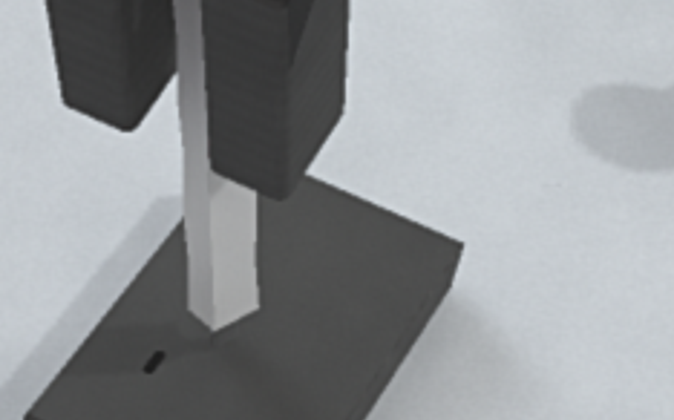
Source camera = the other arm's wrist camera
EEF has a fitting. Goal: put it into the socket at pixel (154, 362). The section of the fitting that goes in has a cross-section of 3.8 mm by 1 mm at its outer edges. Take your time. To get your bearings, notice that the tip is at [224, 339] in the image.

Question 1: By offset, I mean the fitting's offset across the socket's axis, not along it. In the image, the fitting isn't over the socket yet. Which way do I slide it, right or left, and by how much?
Left, 8.1 mm
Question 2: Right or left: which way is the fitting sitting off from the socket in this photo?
right
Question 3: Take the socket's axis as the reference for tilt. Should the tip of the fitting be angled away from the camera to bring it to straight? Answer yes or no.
yes
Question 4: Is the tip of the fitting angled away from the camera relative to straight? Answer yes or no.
no
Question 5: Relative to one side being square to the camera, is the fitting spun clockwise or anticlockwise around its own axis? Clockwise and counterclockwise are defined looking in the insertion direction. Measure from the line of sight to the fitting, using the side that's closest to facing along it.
Anticlockwise
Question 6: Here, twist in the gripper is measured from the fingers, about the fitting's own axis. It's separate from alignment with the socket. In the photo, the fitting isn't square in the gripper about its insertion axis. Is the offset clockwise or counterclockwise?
Clockwise
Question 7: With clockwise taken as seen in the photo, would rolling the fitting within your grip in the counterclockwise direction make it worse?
No
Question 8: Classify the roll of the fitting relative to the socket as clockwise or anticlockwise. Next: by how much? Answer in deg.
Hard to tell from this view: probably between 39° clockwise and 9° clockwise. I'd look again from closer, or from another side.
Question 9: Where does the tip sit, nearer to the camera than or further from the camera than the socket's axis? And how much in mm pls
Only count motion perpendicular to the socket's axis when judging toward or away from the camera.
Further, 4.9 mm
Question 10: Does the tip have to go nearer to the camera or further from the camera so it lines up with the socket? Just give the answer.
Nearer
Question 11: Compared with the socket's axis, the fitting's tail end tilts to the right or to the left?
Left
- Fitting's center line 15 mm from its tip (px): [221, 244]
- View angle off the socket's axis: 41°
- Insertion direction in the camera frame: [-0.06, 0.60, 0.79]
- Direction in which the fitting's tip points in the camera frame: [0.08, 0.70, 0.71]
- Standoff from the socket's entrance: 0.7 mm
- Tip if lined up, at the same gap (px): [155, 358]
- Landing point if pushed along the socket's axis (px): [223, 343]
